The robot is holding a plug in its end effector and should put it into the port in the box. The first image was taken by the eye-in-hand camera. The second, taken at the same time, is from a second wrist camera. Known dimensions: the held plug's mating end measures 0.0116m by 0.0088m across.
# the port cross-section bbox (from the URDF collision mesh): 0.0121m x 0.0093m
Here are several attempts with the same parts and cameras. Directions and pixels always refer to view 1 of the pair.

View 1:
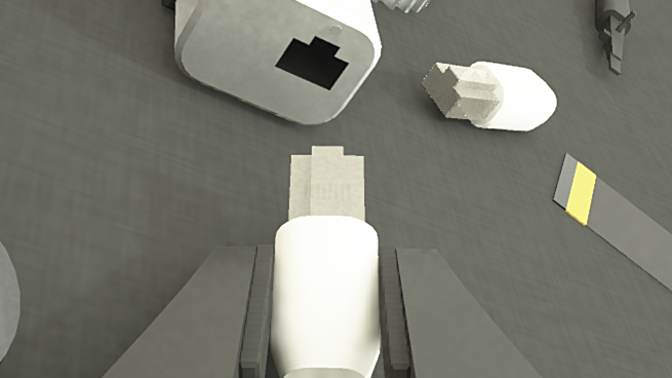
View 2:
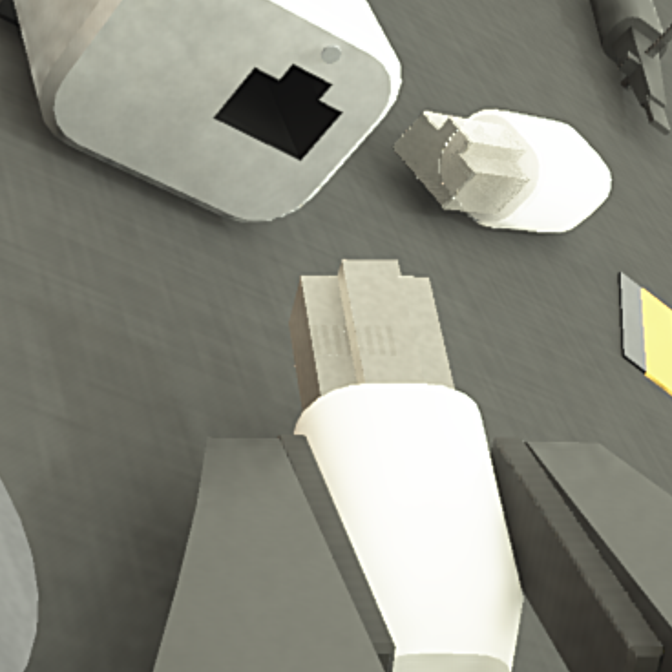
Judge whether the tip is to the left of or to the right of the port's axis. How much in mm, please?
0 mm
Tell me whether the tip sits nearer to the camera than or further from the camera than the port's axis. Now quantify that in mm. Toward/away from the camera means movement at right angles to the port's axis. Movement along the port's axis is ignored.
0 mm
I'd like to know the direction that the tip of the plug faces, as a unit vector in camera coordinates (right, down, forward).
[0.00, -0.78, 0.63]

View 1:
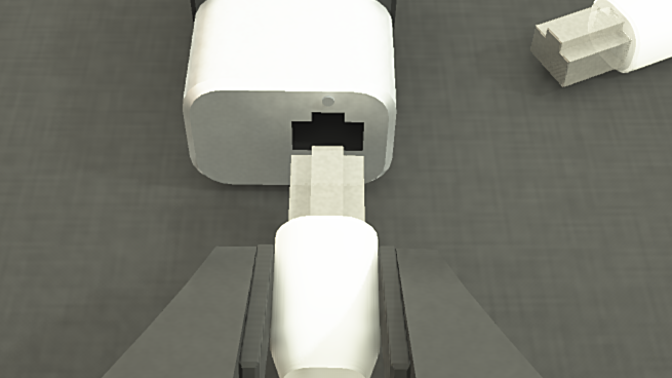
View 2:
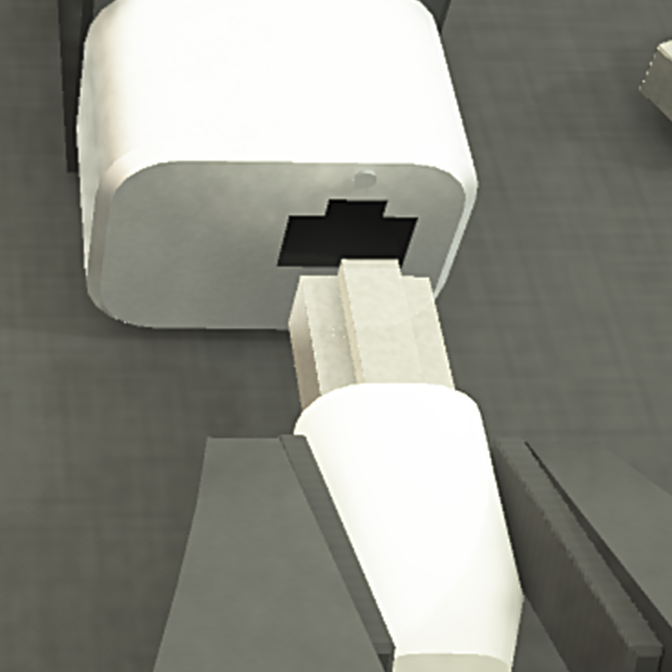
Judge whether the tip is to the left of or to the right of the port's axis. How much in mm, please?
0 mm
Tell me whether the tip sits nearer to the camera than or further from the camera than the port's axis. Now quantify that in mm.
0 mm
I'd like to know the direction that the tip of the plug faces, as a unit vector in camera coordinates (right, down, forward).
[0.00, -0.78, 0.63]

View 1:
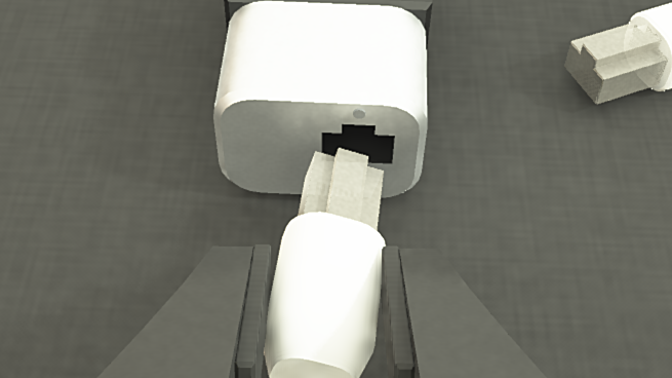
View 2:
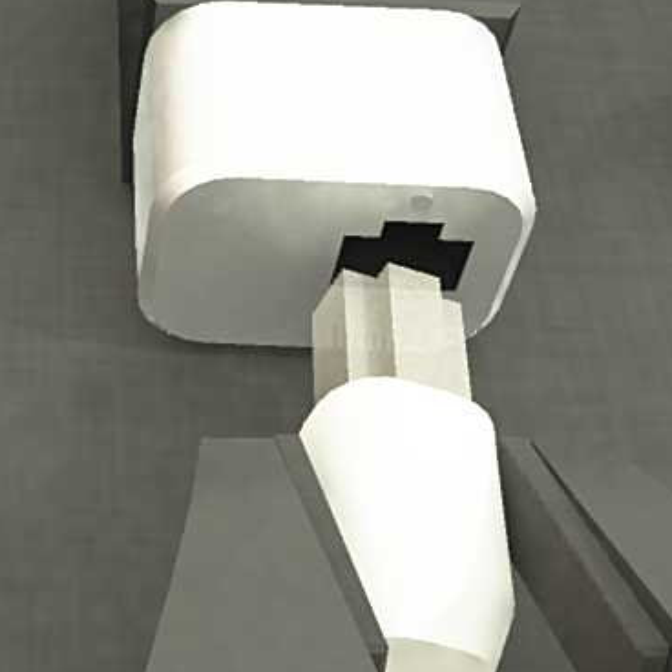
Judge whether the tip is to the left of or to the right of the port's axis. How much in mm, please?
2 mm left
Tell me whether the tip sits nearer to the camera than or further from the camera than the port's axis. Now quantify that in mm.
0 mm
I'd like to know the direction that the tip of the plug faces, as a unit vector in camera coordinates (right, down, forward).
[0.12, -0.74, 0.66]

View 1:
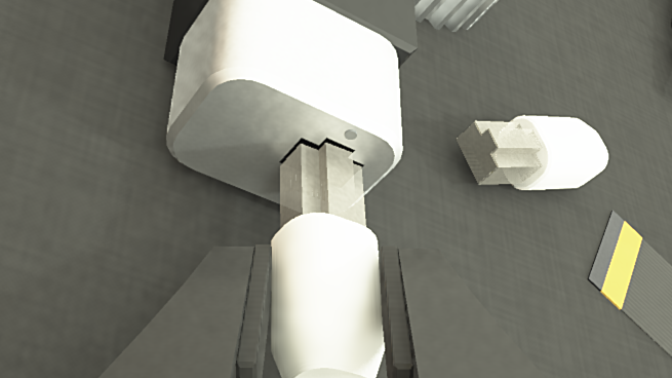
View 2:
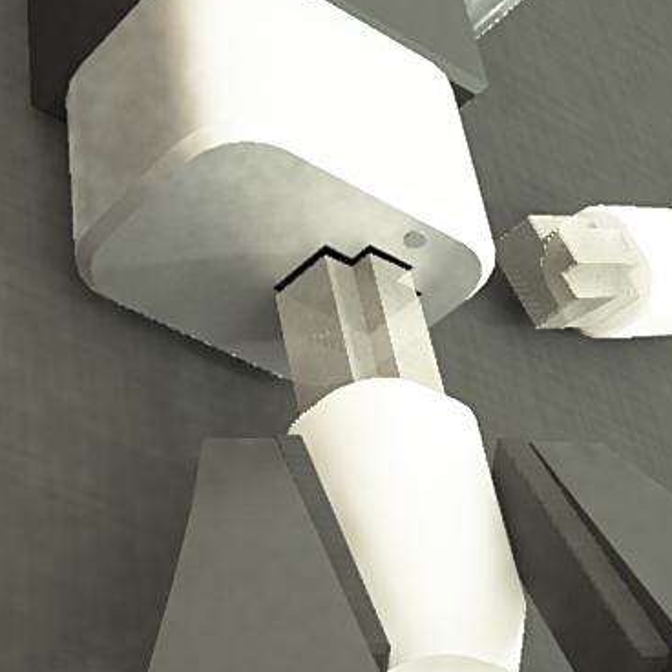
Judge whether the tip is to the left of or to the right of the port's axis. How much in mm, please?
0 mm
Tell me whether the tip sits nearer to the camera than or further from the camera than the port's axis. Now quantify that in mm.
0 mm
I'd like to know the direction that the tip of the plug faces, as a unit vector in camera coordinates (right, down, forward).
[-0.04, -0.80, 0.60]
